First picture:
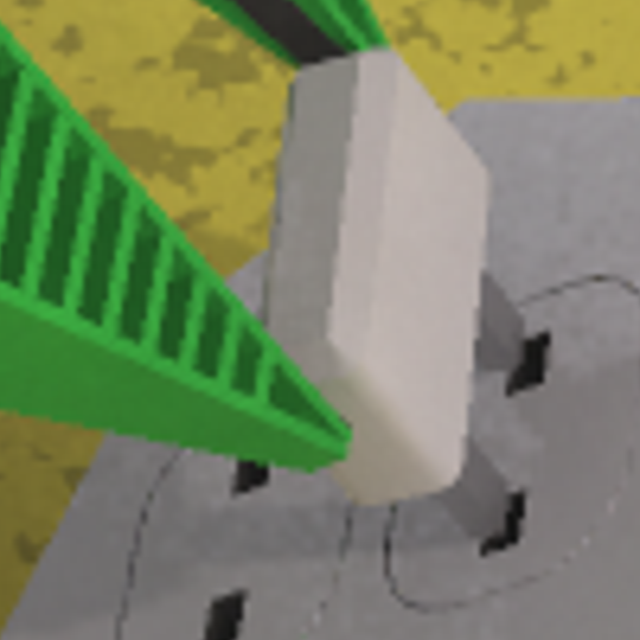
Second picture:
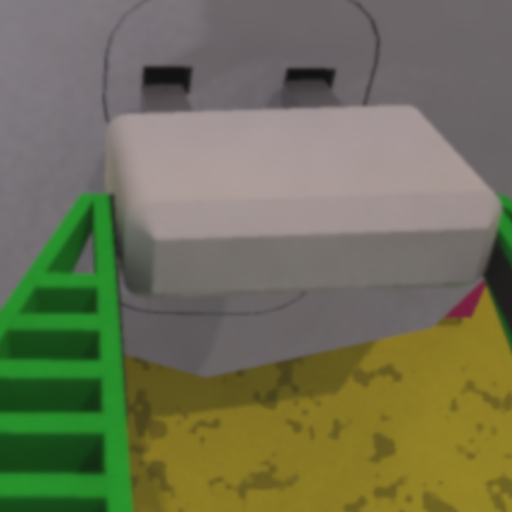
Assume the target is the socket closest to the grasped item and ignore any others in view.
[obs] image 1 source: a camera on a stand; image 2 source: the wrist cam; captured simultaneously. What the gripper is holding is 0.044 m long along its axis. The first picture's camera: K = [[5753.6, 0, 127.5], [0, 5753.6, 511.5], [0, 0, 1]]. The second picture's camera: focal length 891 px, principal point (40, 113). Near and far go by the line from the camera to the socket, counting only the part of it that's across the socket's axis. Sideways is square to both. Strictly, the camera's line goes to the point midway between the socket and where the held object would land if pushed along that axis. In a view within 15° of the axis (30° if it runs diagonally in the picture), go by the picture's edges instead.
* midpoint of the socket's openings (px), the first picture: (516, 442)
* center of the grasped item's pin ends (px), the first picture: (500, 430)
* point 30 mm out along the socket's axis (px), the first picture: (346, 286)
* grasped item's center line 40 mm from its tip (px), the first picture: (330, 221)
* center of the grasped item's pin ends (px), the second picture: (230, 92)
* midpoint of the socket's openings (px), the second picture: (237, 81)
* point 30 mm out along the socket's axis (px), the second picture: (271, 216)
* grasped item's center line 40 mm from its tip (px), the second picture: (307, 241)
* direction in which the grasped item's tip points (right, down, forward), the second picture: [-0.03, -0.45, 0.89]
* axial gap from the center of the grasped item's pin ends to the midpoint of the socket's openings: 1 mm
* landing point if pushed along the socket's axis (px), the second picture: (229, 87)
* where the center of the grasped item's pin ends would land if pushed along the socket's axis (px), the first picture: (507, 437)
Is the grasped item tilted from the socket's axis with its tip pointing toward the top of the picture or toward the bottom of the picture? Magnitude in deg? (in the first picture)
down, 5.7°
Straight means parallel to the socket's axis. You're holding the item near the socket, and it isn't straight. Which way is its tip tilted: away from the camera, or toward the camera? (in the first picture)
away
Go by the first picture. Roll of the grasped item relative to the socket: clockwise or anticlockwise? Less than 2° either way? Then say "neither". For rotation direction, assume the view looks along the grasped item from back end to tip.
neither
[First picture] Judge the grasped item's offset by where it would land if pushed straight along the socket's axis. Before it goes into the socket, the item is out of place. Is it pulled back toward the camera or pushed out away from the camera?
Pushed out
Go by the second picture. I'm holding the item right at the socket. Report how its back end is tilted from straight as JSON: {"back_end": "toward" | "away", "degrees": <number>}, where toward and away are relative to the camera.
{"back_end": "toward", "degrees": 9.2}
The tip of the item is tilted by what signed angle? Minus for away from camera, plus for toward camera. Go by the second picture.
-9.2°
